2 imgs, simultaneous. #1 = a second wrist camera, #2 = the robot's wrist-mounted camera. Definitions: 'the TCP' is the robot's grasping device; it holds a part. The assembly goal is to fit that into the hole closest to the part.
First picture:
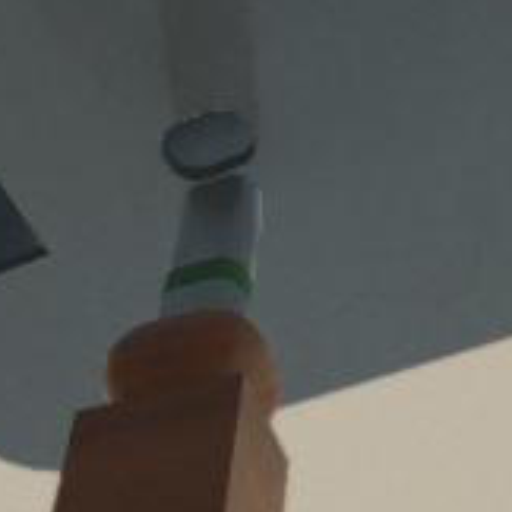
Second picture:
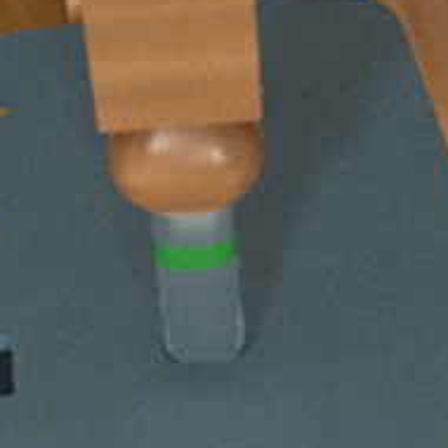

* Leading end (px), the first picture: (222, 201)
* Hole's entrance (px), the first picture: (207, 145)
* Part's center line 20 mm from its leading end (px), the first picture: (191, 387)
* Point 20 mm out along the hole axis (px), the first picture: (173, 325)
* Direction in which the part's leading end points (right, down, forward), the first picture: [0.13, -0.73, 0.67]
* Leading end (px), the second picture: (205, 345)
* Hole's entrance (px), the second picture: (205, 340)
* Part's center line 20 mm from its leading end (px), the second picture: (184, 144)
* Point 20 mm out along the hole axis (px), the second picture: (185, 145)
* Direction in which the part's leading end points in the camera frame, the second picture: [0.18, 0.75, 0.63]
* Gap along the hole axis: 2.4 mm
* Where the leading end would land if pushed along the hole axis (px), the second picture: (207, 367)
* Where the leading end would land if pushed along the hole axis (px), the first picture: (225, 181)
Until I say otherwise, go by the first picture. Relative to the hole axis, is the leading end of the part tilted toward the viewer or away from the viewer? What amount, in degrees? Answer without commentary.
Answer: 0°
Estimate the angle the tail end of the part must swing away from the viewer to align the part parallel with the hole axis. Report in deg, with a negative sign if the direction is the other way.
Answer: 0
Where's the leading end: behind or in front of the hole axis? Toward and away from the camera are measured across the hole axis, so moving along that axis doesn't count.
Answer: Behind
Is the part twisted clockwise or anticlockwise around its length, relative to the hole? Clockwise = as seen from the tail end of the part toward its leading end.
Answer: Clockwise
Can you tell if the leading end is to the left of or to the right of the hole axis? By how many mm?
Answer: 1.8 mm right
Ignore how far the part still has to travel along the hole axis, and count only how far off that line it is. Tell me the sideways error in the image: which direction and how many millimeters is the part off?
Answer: Right, 1.8 mm
